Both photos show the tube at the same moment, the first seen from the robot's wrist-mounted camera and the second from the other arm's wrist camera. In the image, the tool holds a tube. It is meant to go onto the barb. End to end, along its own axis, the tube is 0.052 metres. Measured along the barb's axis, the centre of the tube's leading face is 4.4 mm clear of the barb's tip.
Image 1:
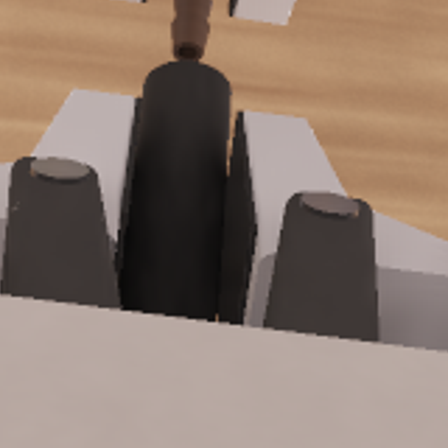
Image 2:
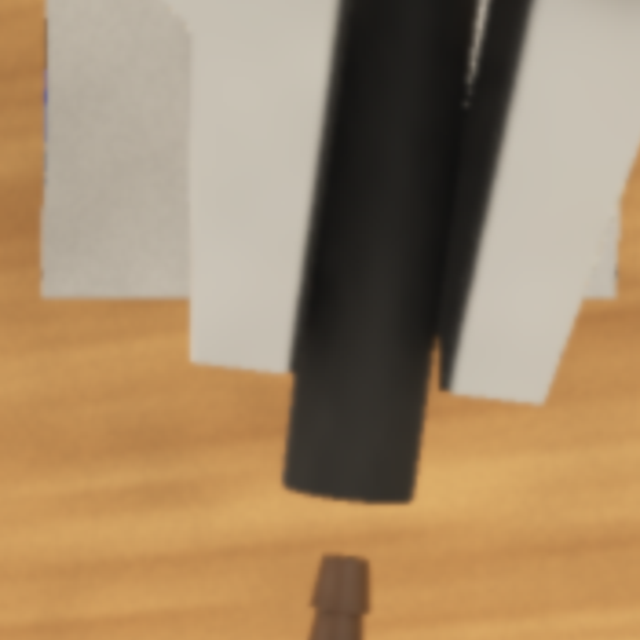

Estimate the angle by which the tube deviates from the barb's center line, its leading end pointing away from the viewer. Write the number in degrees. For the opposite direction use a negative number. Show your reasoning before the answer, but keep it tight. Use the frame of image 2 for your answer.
If it were straight, the tube would be seen about 87° from end-on
It's seen about 84° from end-on
Its back end leans 87 - 84 = 3° toward the viewer, so its leading end points away from the viewer
Answer: 3

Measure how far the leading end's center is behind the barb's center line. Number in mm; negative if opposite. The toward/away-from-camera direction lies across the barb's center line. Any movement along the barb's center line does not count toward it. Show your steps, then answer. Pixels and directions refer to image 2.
Image 2: leading end at (347, 494), barb at (346, 557)
Image 1: leading end at (187, 89), barb at (188, 52)
Let g be the gap along the axis, d the offset away from image 2's camera, and s the offset to the right in image 2
s ≈ -0.5 mm
In image 2 it looks 4.4 mm out along the axis: 1.0 g + 0.09 d = 4.4
In image 1 it looks 4.0 mm out along the axis: 0.75 g + 0.65 d - 0.08 s = 4.0
Solving: g = 4.3 mm, d = 1.1 mm
Answer: 1.1

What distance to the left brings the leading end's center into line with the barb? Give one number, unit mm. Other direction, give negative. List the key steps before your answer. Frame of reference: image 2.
Leading end at (347, 494), barb at (346, 557)
Gap along the axis ≈ 4.4 mm
Pushed straight on, it lands at (339, 555)
Its miss has a component of 6.4 px to the left
Scale that way ≈ 13.92 px/mm
Offset = 6.4 / 13.92 = 0.5 mm
Answer: -0.5
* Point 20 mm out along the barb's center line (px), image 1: (172, 202)
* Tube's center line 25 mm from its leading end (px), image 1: (169, 279)
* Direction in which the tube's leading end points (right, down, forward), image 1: [0.09, -0.73, 0.67]
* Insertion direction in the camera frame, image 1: [0.10, -0.77, 0.63]
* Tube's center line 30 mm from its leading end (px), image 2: (401, 56)
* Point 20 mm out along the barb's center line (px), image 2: (380, 272)
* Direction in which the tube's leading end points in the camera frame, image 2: [-0.11, 0.97, 0.22]
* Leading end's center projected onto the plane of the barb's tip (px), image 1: (190, 58)
